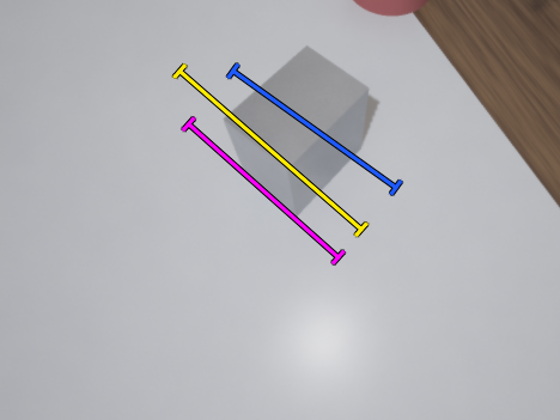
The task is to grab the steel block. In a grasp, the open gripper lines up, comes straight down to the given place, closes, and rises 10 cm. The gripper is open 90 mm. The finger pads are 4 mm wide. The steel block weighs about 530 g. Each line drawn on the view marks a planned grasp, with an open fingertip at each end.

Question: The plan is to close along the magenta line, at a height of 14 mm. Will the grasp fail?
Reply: Yes
